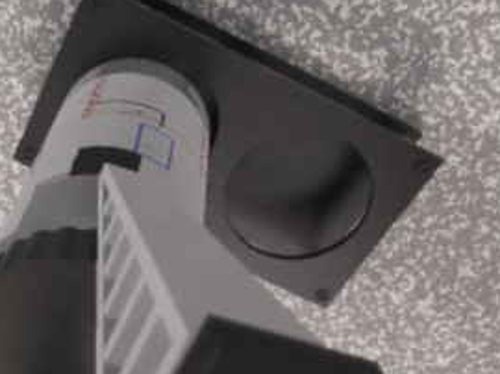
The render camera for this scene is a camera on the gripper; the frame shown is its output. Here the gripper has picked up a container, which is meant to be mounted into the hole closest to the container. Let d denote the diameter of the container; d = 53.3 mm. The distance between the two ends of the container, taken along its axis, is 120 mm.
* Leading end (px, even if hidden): (134, 129)
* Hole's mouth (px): (144, 122)
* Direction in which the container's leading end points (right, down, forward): [0.17, -0.56, 0.81]
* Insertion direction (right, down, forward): [0.14, -0.49, 0.86]
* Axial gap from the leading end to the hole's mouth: 11 mm
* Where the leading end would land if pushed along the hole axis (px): (136, 119)
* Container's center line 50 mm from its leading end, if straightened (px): (121, 186)

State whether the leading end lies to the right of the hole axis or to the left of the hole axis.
Left

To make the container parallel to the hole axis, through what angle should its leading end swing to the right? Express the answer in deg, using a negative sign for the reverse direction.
-1.1

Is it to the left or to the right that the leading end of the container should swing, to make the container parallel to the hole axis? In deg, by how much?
Left, 1.1°

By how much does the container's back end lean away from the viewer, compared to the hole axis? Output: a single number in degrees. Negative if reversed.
4.8
